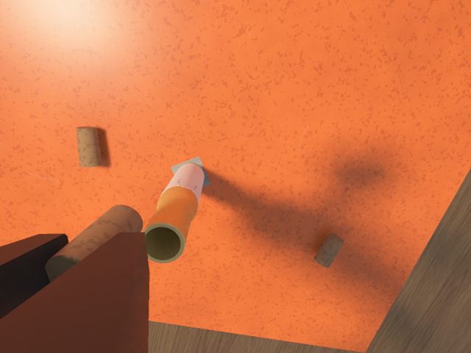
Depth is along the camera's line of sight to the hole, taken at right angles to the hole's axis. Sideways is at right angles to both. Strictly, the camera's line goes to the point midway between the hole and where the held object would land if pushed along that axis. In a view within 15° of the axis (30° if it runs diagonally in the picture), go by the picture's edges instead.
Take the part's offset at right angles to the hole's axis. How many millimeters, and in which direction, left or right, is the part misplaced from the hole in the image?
16.1 mm, left

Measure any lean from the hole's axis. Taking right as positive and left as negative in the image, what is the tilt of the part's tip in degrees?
3°

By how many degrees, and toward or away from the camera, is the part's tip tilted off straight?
12 degrees, toward the camera.

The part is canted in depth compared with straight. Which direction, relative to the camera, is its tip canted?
Toward the camera

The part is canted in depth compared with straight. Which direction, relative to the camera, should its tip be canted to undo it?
Away from the camera

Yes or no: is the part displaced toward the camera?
Yes
